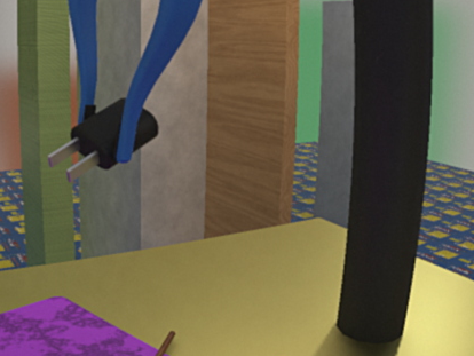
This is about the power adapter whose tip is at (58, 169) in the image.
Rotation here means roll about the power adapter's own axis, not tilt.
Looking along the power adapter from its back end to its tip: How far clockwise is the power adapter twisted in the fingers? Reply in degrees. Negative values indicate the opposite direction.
-15

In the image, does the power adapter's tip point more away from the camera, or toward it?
Toward
